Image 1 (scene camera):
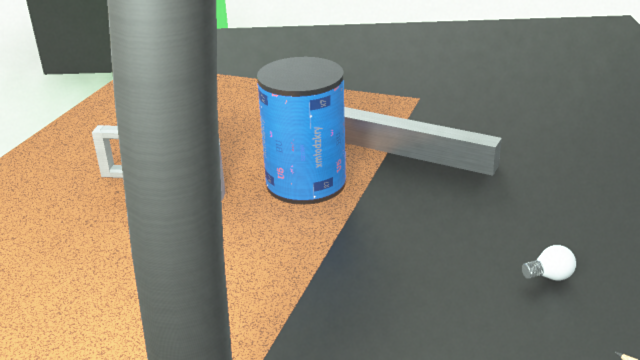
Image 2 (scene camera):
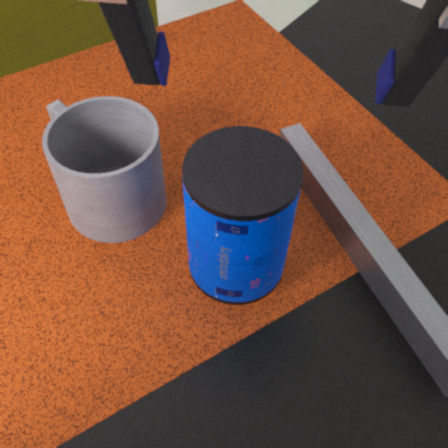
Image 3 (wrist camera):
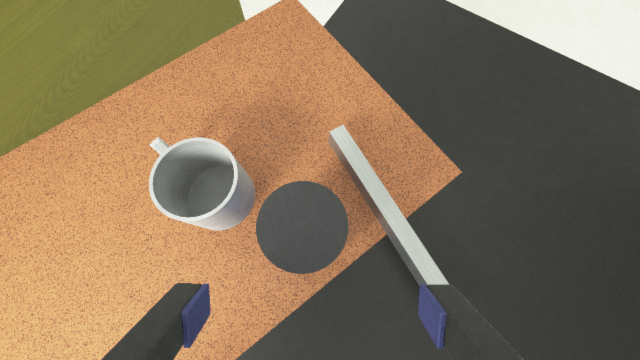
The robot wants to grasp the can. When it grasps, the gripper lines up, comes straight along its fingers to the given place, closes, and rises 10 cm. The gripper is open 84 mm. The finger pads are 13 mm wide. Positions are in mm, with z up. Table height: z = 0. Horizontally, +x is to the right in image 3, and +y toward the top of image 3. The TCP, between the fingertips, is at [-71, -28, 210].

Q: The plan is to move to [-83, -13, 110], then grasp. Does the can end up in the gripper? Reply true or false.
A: false
